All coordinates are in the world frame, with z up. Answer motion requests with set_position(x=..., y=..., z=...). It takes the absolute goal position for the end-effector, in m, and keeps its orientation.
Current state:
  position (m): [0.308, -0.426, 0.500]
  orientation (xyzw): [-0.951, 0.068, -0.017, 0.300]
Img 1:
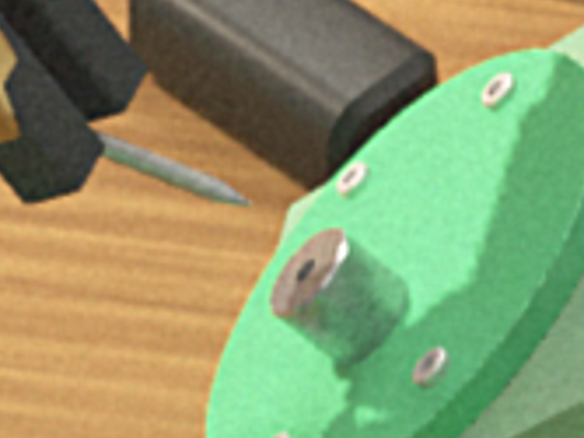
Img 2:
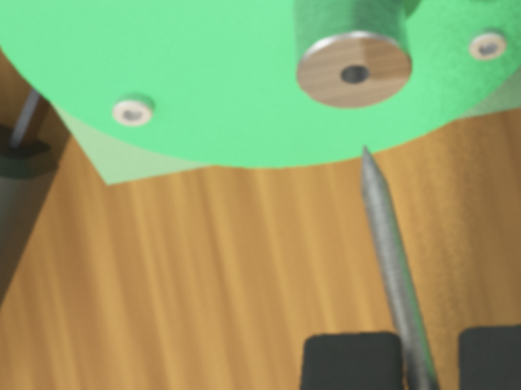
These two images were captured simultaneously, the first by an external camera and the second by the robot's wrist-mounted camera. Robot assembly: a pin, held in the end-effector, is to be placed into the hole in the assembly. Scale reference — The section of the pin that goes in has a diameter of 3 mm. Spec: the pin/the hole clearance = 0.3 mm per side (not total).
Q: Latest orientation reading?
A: [-0.951, 0.068, -0.017, 0.300]
